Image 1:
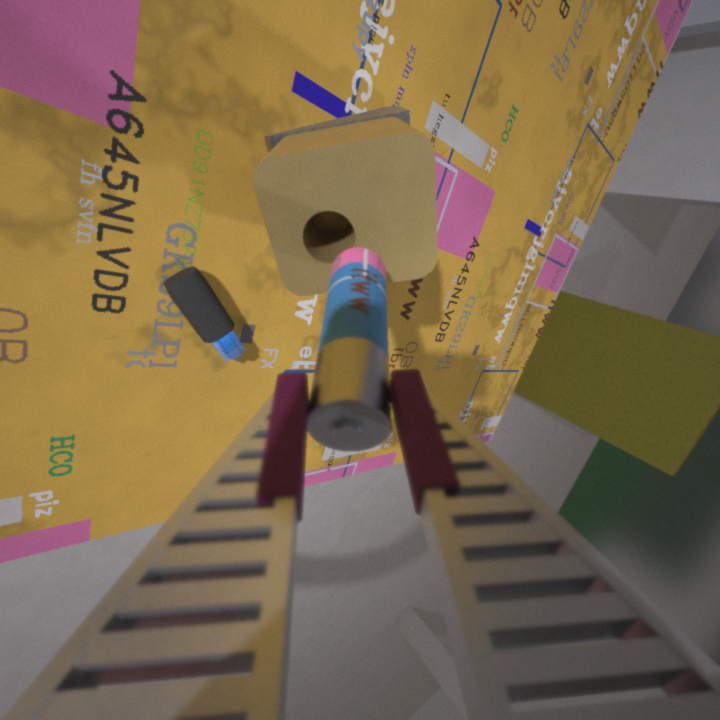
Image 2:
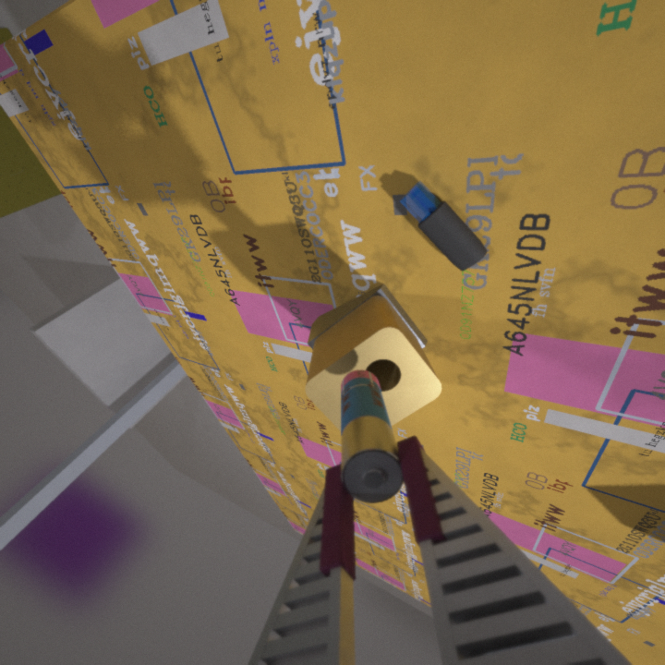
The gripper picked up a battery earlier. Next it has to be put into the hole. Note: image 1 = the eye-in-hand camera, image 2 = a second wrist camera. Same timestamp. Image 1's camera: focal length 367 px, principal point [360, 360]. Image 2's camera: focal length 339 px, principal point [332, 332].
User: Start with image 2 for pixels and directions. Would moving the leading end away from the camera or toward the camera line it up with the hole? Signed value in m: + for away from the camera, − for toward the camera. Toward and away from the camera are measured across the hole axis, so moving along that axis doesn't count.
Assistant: +0.003

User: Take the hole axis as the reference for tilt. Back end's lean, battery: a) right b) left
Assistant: a

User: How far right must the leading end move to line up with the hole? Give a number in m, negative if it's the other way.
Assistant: +0.012

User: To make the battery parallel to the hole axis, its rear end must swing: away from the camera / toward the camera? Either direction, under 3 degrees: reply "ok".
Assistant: away

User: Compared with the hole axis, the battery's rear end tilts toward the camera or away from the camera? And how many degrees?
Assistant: toward, 7 degrees

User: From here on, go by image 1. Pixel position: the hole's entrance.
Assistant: [329, 238]

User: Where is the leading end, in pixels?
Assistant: [358, 272]

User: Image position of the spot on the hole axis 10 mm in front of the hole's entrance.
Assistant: [328, 248]

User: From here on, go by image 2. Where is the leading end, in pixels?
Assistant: [360, 387]

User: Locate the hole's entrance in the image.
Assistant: [382, 375]

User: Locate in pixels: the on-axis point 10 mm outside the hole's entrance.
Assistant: [384, 385]

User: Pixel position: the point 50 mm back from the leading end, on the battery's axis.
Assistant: [368, 447]

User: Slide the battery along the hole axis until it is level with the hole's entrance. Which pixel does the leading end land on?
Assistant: [358, 373]

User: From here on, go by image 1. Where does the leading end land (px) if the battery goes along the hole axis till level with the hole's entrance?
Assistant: [357, 256]

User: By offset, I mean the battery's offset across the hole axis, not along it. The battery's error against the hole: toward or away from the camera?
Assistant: Away

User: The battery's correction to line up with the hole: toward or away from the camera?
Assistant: Toward
